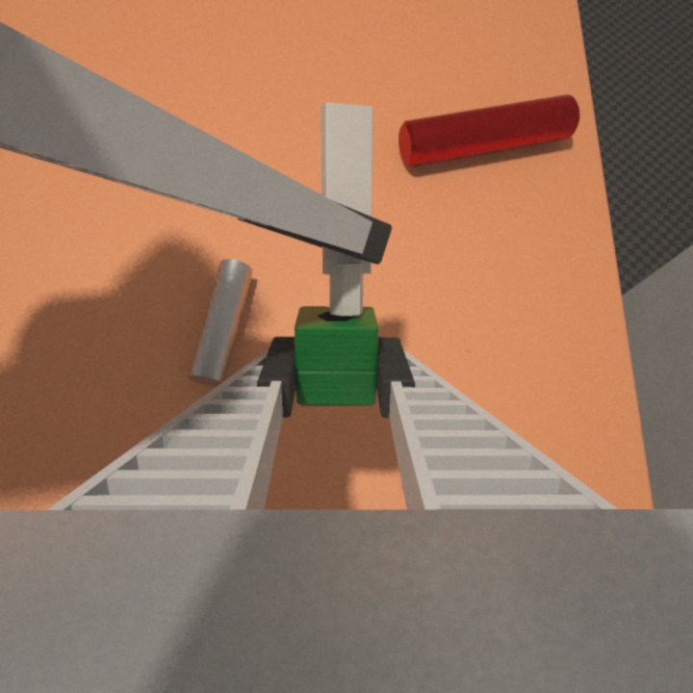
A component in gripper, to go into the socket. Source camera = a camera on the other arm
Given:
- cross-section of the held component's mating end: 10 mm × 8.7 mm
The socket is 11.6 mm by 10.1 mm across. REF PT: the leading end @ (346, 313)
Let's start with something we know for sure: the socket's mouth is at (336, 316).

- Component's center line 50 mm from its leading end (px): (346, 126)
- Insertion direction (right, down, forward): [-0.01, 0.94, 0.35]
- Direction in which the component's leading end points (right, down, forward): [0.00, 0.97, 0.23]
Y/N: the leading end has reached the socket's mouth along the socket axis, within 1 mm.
Yes
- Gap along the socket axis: 0.09 cm
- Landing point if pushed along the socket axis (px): (346, 316)
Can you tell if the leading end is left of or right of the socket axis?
Right
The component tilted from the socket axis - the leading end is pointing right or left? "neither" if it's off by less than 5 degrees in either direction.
neither
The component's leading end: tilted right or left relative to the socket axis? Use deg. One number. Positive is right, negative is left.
1
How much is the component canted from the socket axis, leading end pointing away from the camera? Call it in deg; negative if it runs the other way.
-7
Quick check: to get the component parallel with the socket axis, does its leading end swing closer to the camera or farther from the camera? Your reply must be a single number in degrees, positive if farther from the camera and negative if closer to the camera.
7
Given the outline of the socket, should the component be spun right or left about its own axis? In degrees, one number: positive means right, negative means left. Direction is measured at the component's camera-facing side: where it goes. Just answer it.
-17
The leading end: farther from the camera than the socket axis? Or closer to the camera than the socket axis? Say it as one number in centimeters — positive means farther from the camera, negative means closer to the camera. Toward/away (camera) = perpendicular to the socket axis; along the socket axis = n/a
-0.01
